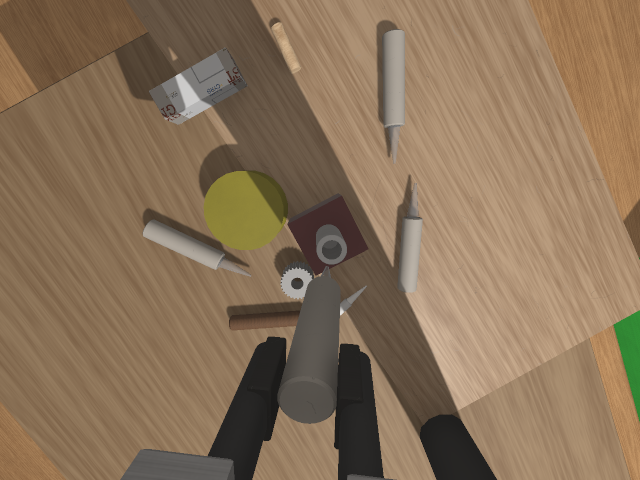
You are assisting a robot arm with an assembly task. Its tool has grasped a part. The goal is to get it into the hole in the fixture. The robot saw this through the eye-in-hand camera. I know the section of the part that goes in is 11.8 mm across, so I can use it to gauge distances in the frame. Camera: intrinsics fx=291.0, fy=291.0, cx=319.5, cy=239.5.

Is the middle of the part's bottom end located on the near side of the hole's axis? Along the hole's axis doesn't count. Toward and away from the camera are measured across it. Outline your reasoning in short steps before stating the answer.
Tip at (327,267), hole at (331,249)
Gap along the axis ≈ 21.1 mm
Pushed straight in, it lands at (325,259)
Its miss has a component of 7.8 px to the far side
Scale that way ≈ 1.25 px/mm
Offset = 7.8 / 1.25 = 6.2 mm
Final answer: no
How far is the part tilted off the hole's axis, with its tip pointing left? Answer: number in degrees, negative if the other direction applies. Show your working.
Tip at (327,267)
50 mm back along its center line: (321,303)
If it were straight, that would be at (331,296)
The difference has a component of 11.6 px left
At about 1.86 px/mm, that's 11.6 / 1.86 = 6.2 mm
Its rear end leans asin(6.2 / 50) = 7° that way, so its tip points right
Final answer: -7
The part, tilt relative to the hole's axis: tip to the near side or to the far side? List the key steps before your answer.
If it were straight, the part would be seen about 18° from end-on
It's seen about 23° from end-on
Its rear end leans 23 - 18 = 5° to the far side, so its tip points to the near side
Final answer: near side
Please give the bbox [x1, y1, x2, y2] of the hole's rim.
[321, 240, 341, 259]
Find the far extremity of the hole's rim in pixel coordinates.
(333,259)
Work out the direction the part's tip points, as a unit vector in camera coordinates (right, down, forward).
[0.08, -0.30, 0.95]
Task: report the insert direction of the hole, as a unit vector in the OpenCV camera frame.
[-0.02, -0.21, 0.98]
